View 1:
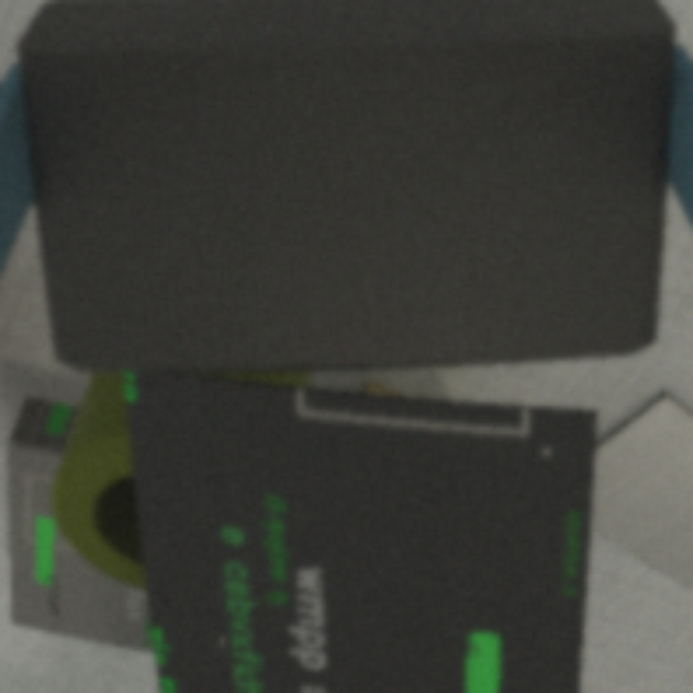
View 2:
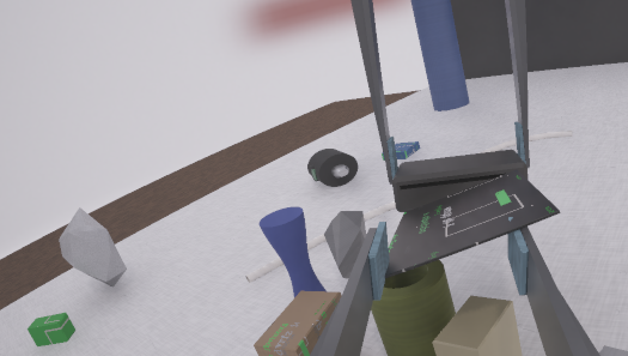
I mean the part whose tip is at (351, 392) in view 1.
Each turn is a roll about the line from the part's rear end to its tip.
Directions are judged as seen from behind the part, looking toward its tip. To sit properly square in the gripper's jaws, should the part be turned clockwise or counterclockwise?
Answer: clockwise
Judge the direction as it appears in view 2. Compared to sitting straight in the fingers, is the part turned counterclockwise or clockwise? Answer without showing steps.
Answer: counterclockwise
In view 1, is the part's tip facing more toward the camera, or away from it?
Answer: toward
